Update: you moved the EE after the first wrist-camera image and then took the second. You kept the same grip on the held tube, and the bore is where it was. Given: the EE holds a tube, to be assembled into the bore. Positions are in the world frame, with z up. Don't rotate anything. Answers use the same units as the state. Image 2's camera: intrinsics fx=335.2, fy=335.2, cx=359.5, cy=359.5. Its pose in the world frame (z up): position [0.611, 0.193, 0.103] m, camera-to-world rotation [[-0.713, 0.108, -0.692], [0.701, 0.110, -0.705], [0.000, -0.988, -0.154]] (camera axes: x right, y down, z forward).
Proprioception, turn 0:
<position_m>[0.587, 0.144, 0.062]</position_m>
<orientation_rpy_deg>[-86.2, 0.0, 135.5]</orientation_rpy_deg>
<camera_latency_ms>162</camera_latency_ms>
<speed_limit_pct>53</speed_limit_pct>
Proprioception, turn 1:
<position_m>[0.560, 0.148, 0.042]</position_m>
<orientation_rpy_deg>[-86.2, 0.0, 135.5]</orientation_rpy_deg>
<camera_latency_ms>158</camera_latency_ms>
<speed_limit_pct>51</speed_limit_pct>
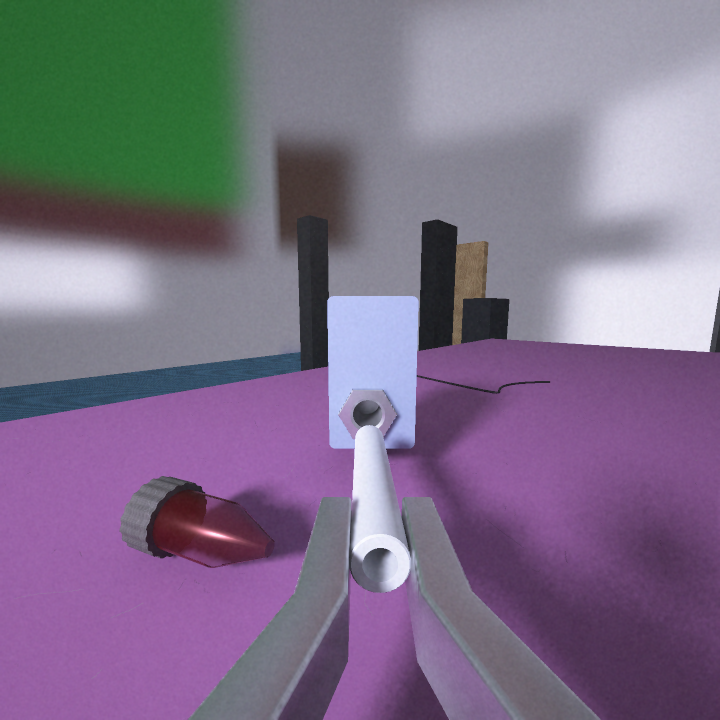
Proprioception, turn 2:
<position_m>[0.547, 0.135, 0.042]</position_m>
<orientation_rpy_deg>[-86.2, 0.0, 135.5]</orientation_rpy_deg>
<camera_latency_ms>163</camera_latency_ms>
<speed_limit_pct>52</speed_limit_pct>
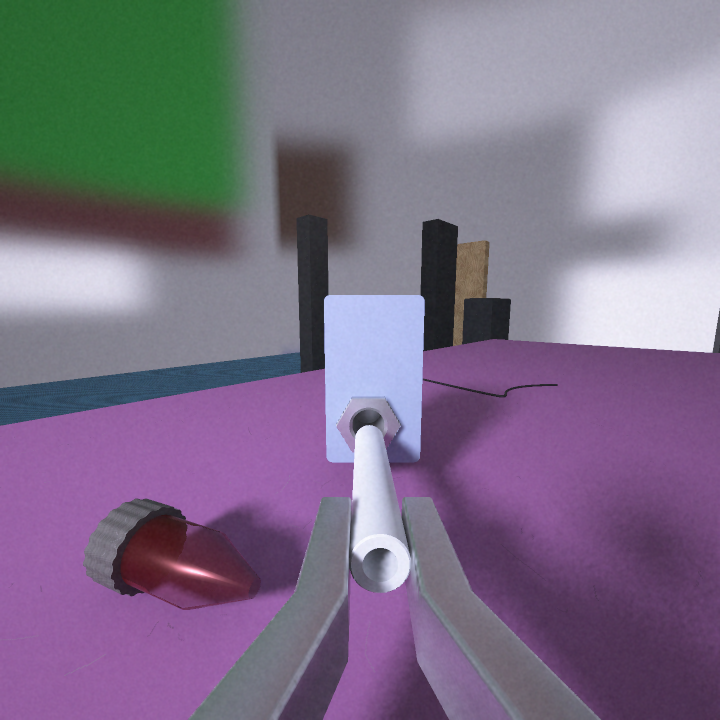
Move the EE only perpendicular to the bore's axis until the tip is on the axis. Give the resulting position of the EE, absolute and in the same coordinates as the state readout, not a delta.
[0.547, 0.135, 0.046]
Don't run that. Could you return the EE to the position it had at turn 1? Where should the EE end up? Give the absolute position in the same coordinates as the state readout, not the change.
[0.560, 0.148, 0.042]
